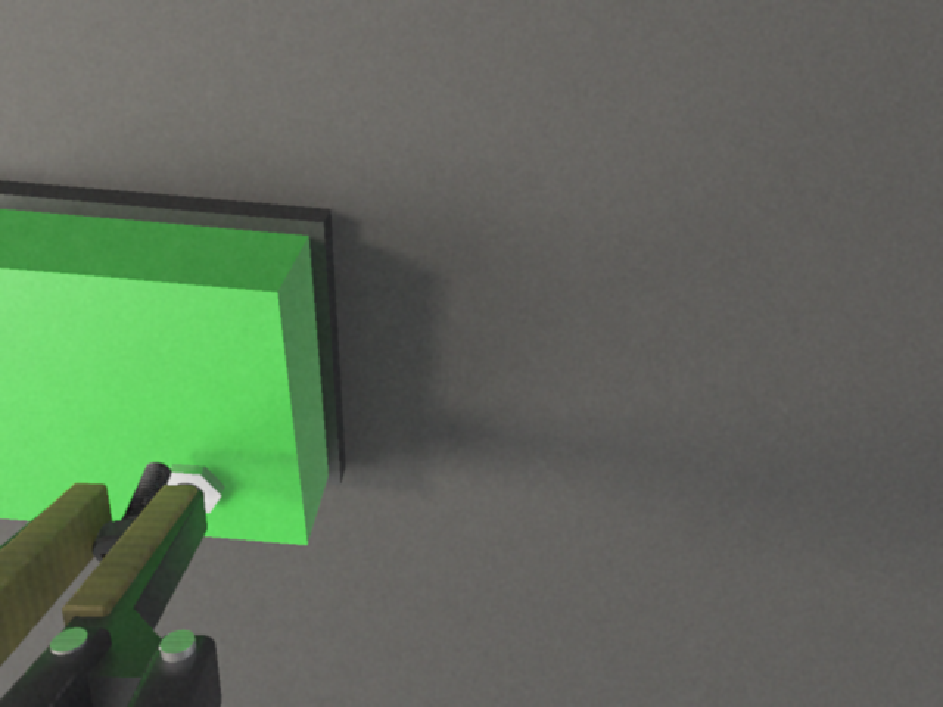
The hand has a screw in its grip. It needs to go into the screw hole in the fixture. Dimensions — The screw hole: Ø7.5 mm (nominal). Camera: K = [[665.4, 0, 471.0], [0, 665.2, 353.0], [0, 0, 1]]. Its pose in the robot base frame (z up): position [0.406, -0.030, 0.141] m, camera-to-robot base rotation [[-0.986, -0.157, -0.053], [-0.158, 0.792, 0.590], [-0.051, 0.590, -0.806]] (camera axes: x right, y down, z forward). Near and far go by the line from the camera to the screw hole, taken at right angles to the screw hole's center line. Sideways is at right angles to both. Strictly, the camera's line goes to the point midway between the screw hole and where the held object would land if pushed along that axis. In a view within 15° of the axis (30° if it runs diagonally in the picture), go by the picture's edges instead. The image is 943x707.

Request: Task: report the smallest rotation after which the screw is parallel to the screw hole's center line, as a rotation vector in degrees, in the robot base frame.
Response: [-1, 6, 0]

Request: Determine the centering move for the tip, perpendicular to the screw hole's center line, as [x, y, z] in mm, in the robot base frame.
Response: [-4.3, 11.3, 0.0]

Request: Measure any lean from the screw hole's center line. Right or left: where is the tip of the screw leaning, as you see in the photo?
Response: left

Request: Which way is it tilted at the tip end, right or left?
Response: left

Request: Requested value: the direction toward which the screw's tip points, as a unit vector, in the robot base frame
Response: [0.10, 0.01, -0.99]

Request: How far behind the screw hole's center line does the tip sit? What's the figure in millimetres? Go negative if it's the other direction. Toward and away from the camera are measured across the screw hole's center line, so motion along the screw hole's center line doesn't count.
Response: -8.7

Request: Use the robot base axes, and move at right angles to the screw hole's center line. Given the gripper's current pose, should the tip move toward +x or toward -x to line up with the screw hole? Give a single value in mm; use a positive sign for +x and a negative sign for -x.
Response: -4.3
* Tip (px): (158, 470)
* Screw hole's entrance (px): (189, 493)
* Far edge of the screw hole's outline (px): (184, 501)
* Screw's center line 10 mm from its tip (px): (143, 504)
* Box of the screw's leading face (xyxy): [145, 461, 172, 479]
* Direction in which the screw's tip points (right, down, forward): [-0.05, -0.59, 0.80]
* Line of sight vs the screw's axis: 50°
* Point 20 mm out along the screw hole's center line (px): (153, 563)
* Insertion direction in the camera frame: [0.05, -0.59, 0.81]
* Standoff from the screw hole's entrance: 4.0 mm
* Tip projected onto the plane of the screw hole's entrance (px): (166, 457)
